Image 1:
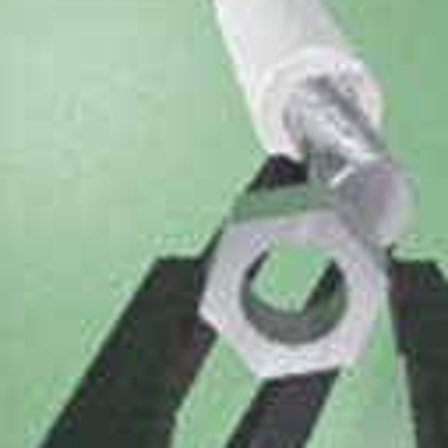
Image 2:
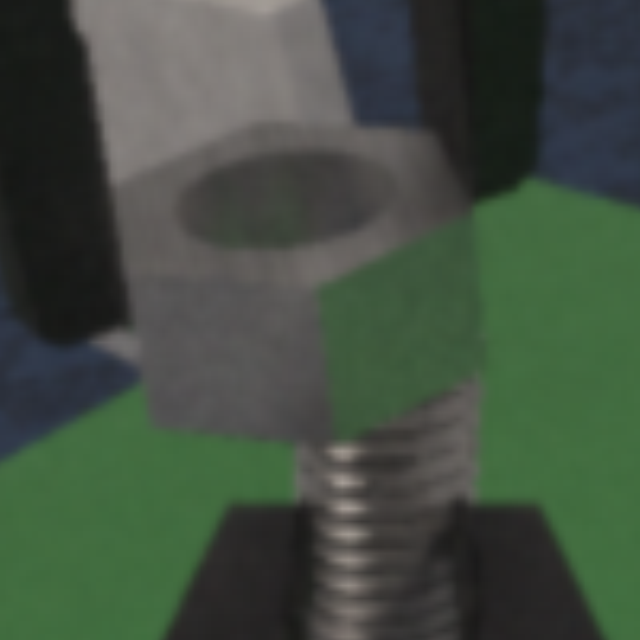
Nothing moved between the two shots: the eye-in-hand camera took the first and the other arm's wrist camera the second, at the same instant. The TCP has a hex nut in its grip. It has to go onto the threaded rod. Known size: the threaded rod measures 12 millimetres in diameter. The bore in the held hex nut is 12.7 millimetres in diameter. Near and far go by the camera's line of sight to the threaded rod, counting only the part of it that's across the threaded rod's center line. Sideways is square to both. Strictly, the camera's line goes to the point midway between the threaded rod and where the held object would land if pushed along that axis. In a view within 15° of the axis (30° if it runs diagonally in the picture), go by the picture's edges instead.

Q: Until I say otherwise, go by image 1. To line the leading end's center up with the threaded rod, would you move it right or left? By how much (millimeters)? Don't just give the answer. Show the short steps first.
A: Leading end at [294, 261], threaded rod at [369, 208]
Gap along the axis ≈ 1.6 mm
Pushed straight on, it lands at [293, 257]
Its miss has a component of 89.7 px left
Scale that way ≈ 8.23 px/mm
Offset = 89.7 / 8.23 = 10.9 mm
So: 10.9 mm right
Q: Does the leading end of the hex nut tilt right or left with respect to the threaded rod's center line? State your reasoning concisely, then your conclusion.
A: Leading end at [294, 261]
10 mm back along its center line: [294, 295]
If it were straight, that would be at [305, 295]
The difference has a component of 10.8 px left
At about 8.78 px/mm, that's 10.8 / 8.78 = 1.2 mm
Its rear end leans asin(1.2 / 10) = 7° that way, so its leading end points right
So: Right
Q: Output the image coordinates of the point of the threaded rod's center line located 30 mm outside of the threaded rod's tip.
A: [423, 310]
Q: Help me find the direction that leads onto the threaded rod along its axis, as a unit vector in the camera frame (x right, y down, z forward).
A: [-0.16, -0.40, 0.90]
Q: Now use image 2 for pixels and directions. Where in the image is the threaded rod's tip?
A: [390, 309]
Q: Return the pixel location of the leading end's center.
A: [305, 354]
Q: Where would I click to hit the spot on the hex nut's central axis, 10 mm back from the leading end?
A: [285, 200]
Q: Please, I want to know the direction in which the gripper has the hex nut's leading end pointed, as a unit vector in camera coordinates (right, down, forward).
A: [0.09, 0.81, 0.58]
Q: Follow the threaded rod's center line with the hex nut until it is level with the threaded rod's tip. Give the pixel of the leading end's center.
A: [305, 378]
